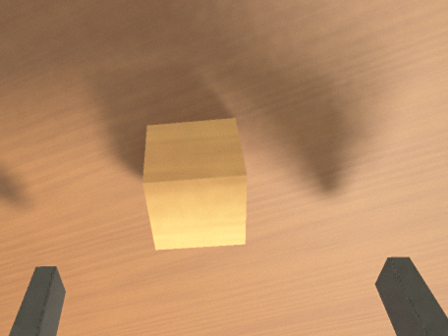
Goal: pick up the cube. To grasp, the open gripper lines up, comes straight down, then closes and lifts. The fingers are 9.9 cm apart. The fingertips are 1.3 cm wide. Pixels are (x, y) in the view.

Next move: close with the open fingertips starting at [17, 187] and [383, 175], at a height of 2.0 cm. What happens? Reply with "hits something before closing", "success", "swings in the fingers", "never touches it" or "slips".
success
